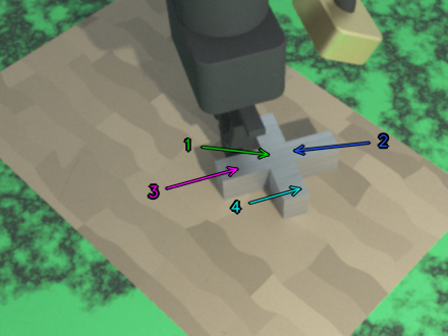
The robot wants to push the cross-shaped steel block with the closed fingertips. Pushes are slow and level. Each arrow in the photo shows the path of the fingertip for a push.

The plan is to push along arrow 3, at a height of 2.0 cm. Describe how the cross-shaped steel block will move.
It slides along with almost no turn.
